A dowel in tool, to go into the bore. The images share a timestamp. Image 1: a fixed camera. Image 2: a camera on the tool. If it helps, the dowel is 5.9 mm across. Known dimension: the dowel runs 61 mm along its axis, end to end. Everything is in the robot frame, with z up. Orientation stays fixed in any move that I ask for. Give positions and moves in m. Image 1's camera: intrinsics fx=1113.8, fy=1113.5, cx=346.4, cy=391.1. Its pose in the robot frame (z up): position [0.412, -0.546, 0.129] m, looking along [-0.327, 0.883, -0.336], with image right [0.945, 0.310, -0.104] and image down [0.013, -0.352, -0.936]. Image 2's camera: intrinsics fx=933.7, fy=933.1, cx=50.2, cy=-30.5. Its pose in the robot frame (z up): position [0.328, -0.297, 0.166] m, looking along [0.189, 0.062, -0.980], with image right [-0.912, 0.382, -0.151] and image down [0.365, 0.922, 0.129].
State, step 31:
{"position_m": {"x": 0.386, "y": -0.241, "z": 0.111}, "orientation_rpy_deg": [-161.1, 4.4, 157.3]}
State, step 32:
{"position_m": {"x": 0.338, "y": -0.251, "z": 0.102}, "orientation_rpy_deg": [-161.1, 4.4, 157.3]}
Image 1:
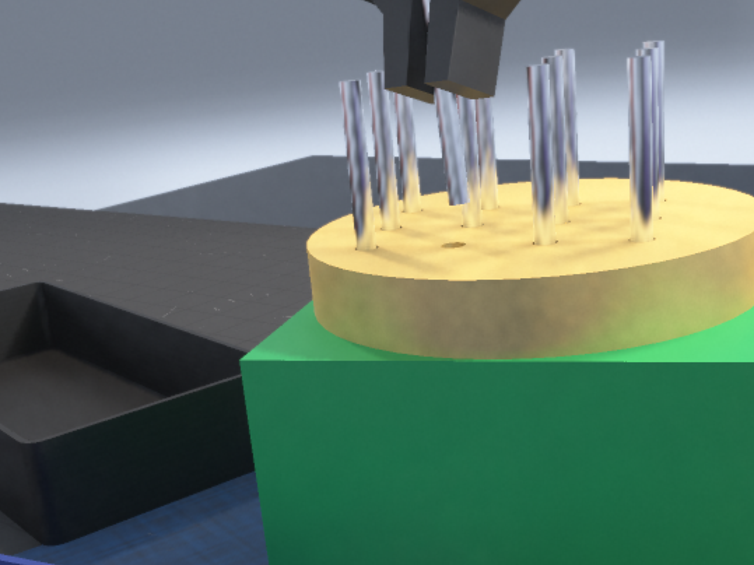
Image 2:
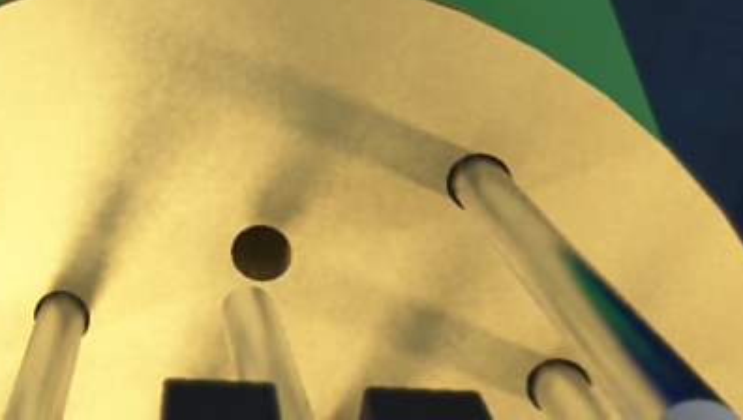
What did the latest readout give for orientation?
[-161.1, 4.4, 157.3]

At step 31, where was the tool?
{"x": 0.386, "y": -0.241, "z": 0.111}
